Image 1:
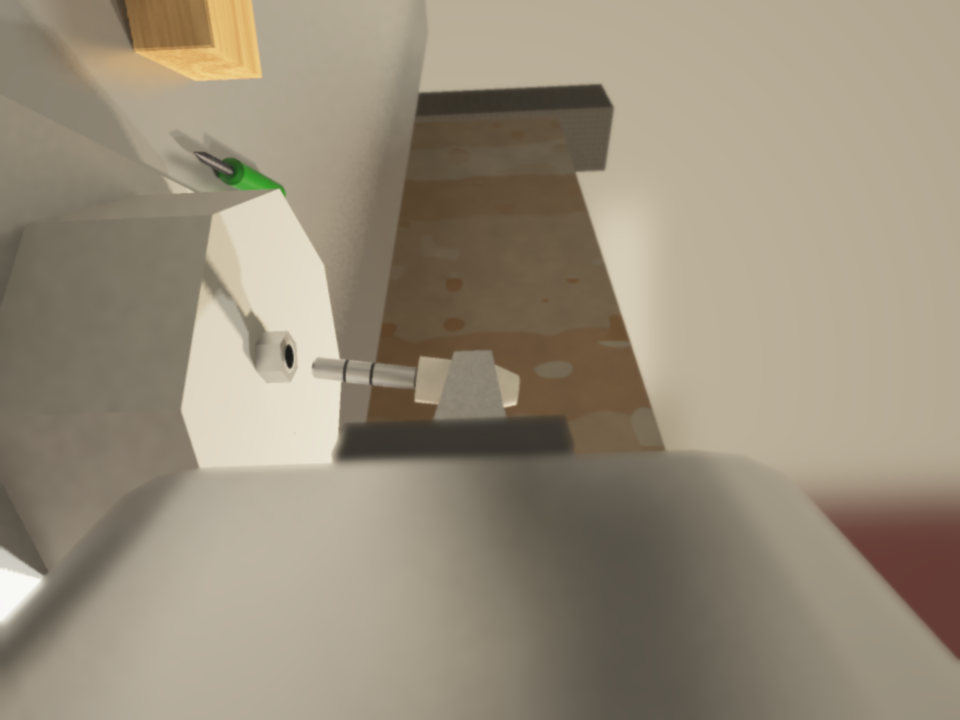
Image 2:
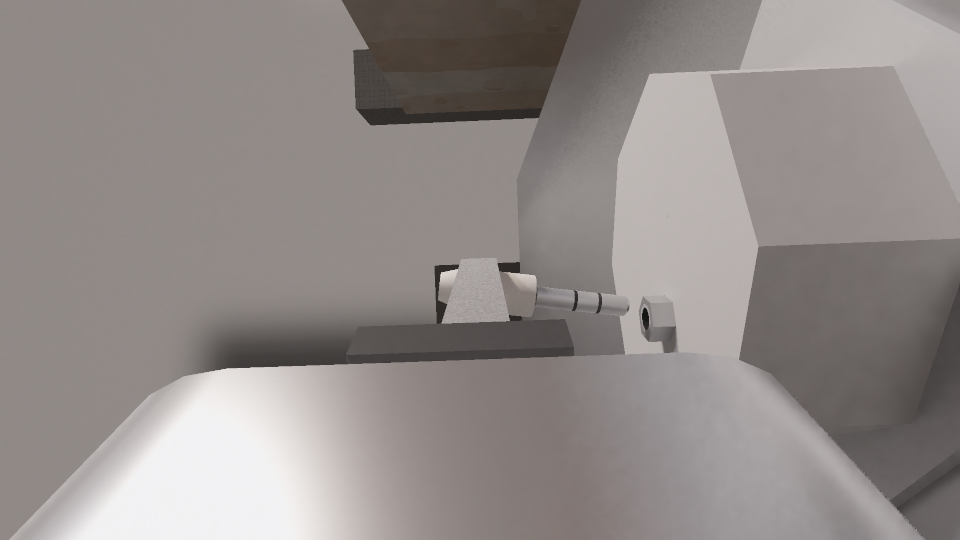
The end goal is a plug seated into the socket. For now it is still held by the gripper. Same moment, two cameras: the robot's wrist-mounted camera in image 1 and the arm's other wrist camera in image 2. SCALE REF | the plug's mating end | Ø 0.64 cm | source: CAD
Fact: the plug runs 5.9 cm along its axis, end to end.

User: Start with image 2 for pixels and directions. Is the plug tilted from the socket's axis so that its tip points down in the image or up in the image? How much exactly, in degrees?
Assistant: 8° down
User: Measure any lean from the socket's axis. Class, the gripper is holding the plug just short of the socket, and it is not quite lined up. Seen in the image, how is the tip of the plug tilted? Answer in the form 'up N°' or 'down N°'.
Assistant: down 8°
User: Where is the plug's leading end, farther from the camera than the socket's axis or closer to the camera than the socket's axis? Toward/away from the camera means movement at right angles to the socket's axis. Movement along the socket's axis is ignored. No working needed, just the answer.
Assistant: Closer
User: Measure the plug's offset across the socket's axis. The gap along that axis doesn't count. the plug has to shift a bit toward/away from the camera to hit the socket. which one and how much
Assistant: away, 1.0 mm
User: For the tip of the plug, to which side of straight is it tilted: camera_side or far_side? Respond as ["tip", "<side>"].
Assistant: ["tip", "far_side"]
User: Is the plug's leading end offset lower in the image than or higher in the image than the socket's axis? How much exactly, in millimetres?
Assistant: 4.1 mm higher
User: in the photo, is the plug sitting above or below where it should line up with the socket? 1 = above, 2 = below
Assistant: 1
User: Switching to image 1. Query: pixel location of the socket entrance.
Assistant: (289,356)
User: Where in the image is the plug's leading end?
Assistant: (313,367)
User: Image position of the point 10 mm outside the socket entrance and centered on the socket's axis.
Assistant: (324,355)
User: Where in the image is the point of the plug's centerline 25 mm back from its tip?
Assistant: (400,377)
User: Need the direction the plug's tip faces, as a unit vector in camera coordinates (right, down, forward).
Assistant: [-0.99, -0.11, -0.04]
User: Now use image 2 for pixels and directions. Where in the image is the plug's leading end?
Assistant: (626,306)
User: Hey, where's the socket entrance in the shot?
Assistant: (645,318)
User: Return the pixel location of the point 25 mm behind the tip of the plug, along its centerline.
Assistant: (548,297)
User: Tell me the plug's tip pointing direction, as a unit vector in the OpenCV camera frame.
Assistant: [0.99, 0.11, 0.05]
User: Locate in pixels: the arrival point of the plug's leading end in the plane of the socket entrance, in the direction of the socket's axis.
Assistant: (645,305)
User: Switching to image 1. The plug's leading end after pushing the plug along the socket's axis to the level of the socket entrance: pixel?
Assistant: (293,368)
